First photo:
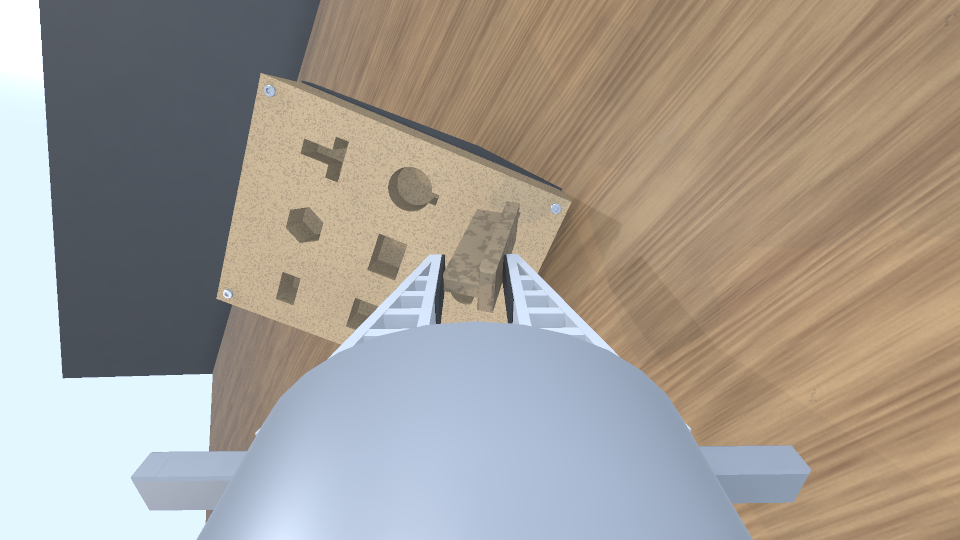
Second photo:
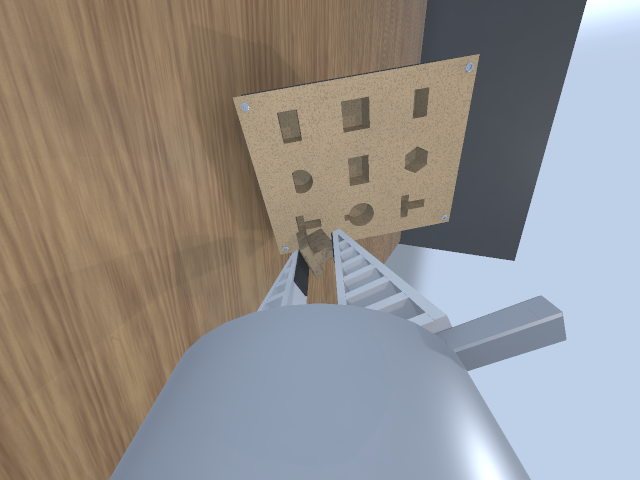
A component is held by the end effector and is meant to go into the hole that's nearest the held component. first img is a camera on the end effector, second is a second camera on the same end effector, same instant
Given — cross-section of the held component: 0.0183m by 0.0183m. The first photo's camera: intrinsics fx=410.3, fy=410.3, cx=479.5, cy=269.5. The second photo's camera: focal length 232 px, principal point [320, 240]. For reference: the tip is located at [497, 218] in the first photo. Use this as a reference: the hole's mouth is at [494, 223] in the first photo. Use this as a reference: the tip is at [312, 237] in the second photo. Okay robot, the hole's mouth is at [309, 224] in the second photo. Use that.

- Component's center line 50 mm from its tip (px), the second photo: [322, 256]
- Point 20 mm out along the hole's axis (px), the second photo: [311, 238]
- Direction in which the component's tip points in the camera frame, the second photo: [-0.14, -0.22, 0.97]
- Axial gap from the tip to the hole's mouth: 11.3 mm
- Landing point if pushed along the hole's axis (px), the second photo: [310, 230]
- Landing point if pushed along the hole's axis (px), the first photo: [497, 213]
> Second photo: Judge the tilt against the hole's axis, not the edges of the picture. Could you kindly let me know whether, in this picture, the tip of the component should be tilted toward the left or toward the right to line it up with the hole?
The tip should be tilted toward the right.
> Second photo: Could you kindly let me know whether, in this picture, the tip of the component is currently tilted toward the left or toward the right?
The tip is tilted toward the left.
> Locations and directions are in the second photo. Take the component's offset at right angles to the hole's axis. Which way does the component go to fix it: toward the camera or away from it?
Toward the camera, 5.0 mm.
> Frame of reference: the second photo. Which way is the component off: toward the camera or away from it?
Away from the camera, 5.0 mm.
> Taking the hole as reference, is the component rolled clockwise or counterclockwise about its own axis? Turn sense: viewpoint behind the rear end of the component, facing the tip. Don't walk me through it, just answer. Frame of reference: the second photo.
Counterclockwise
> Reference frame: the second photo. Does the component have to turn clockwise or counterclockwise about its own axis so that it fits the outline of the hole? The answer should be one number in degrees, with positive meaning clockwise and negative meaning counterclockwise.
17
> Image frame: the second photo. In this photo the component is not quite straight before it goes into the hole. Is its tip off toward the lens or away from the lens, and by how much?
Away from the lens, 19°
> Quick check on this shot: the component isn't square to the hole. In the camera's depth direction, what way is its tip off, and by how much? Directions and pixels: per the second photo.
Away from the camera, 19°
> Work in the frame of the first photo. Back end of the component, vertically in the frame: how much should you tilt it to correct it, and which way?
16°, up
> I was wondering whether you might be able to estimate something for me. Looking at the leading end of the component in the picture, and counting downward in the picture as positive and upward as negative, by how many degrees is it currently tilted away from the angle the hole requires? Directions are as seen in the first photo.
-16°
